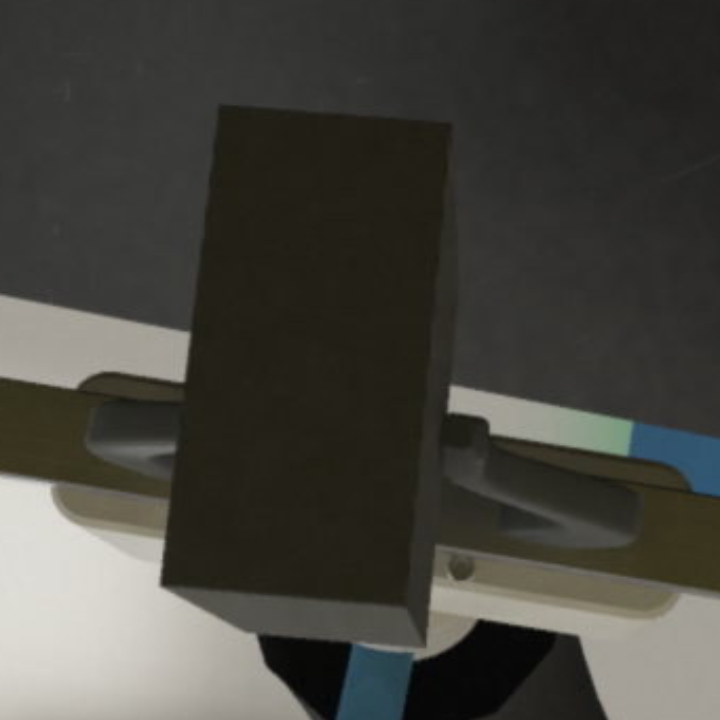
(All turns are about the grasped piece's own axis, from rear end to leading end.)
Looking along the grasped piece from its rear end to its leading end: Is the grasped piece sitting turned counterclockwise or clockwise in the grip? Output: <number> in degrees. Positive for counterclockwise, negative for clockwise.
-5
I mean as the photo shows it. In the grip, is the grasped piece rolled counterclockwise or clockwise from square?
Counterclockwise
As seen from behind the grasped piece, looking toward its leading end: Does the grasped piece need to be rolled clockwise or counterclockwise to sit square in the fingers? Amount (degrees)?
Counterclockwise, 5°
